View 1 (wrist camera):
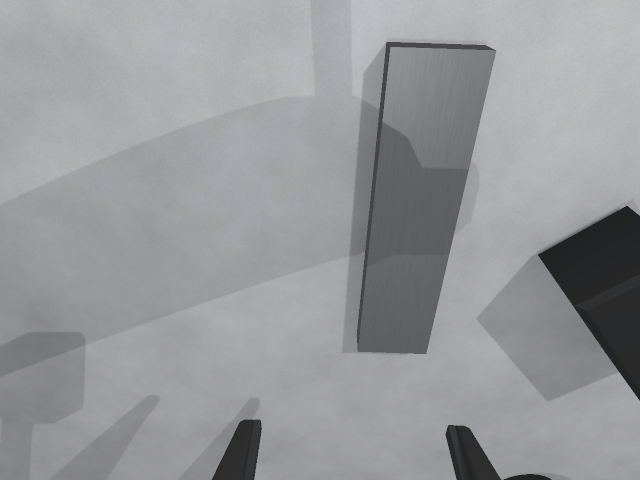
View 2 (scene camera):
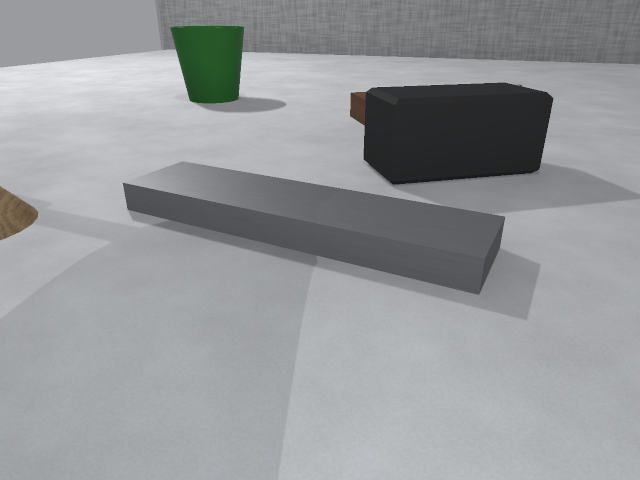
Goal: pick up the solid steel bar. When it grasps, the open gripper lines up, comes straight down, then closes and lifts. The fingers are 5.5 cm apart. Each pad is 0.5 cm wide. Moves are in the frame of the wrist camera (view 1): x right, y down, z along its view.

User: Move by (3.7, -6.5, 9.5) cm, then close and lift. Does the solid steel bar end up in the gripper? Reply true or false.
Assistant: true

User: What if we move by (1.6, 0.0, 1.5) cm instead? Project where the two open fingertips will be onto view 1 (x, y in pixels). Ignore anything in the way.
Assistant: (314, 403) and (479, 408)

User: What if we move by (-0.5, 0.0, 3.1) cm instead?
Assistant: (258, 387) and (406, 391)
